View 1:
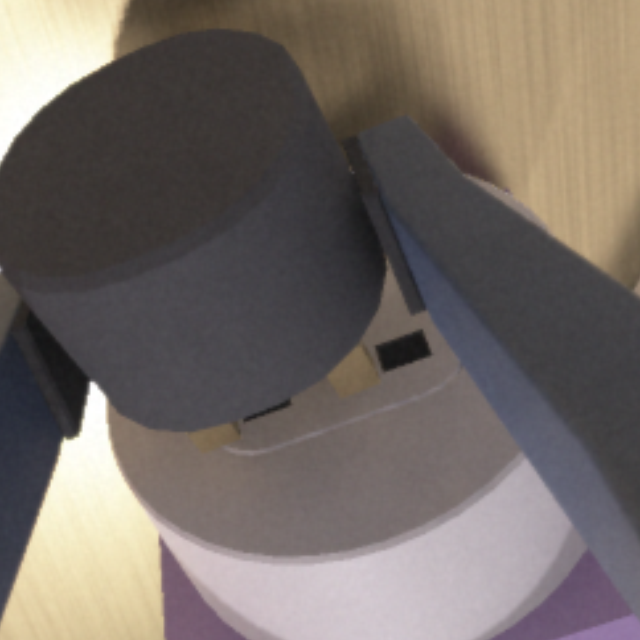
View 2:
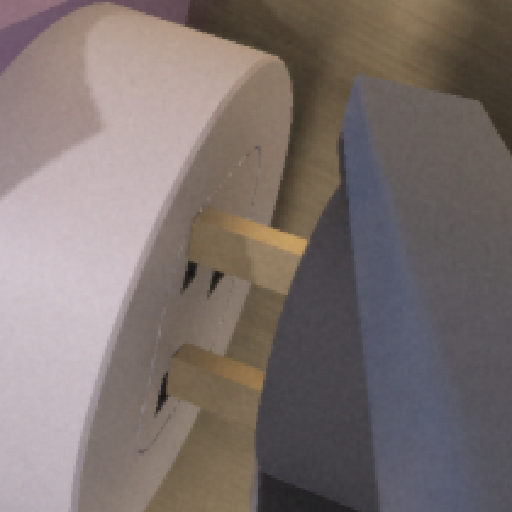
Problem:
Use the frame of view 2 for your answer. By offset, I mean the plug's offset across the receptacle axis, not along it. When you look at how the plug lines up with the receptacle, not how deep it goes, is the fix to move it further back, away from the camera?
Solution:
Yes
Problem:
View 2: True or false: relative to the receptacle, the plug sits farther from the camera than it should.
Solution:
False
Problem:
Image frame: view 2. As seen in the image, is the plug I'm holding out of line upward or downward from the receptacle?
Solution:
upward
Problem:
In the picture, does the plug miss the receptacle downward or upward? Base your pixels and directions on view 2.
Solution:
It misses upward in the picture.
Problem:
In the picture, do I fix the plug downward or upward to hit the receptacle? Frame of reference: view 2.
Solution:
Fix it downward in the picture.
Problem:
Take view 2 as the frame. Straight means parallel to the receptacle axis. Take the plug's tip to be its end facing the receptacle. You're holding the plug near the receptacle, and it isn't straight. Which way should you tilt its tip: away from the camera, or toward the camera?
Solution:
toward
